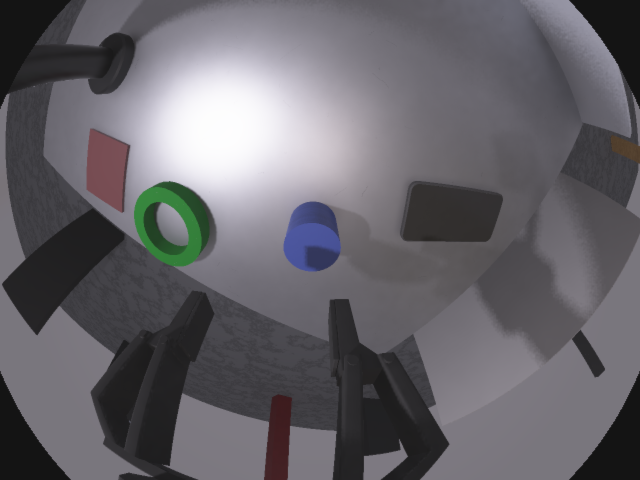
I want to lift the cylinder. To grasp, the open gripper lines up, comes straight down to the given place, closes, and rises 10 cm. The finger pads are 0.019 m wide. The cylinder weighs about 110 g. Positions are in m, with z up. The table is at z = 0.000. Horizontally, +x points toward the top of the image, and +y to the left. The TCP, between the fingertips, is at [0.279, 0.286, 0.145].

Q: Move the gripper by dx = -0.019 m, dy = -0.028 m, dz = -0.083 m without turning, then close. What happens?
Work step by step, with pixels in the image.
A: Open fingertips: [279, 253] and [355, 254]
Their height above the table: 0.062 m
Way in: clear.
Between the pads: nothing. They close 0.007 m short of it.
Answer: The fingers miss it, and close on air.
